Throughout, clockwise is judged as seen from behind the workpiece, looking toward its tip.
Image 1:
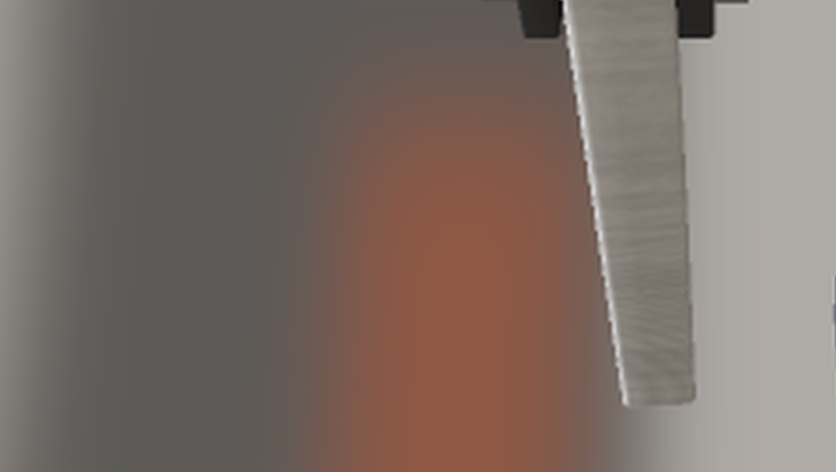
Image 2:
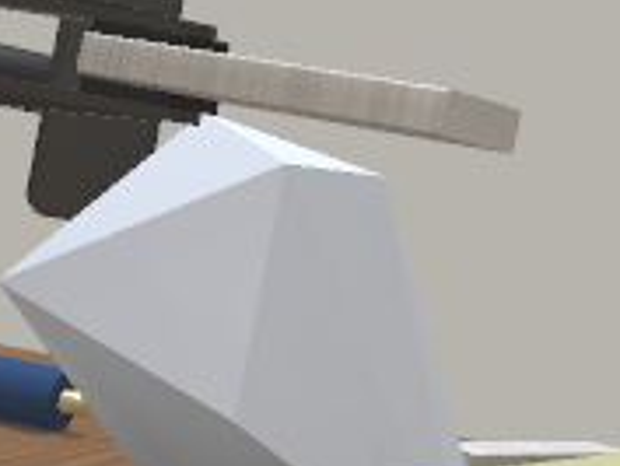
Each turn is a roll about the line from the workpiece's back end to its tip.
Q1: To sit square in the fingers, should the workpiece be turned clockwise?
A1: Yes
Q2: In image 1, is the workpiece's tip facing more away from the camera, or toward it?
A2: Away
